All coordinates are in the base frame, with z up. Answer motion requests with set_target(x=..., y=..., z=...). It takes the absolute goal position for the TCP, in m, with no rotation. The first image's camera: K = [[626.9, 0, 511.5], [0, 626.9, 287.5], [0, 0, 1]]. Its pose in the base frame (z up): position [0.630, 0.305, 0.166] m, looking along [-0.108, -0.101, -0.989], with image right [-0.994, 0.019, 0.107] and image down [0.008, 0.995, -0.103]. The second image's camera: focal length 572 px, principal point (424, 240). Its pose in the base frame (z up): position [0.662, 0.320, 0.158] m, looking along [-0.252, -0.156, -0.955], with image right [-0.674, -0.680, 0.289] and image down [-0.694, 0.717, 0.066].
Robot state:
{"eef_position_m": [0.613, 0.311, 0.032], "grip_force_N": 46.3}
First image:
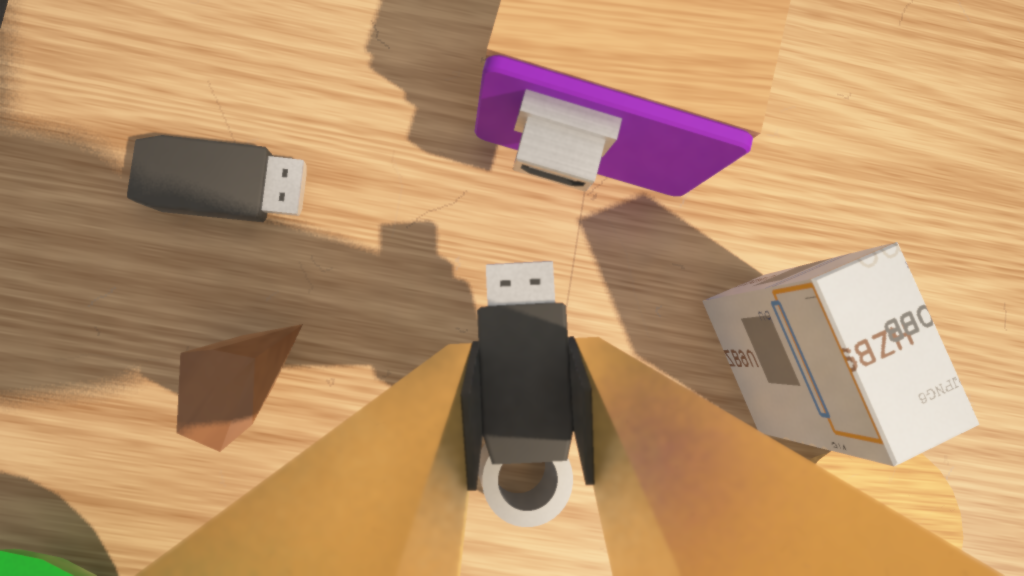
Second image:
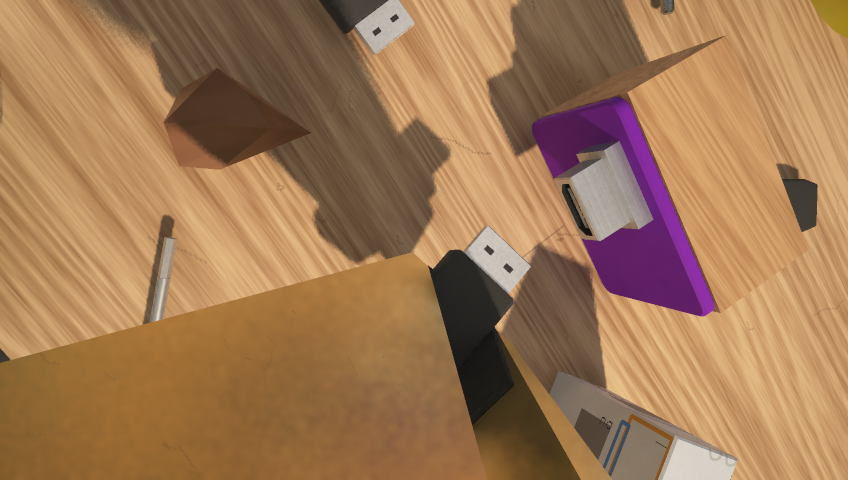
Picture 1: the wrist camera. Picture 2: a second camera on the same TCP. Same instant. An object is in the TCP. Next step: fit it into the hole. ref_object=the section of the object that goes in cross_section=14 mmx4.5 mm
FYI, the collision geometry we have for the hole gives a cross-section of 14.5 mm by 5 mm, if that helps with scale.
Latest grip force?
46.3 N
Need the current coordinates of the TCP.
[0.613, 0.311, 0.032]
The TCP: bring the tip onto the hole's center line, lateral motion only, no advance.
set_target(x=0.611, y=0.312, z=0.029)
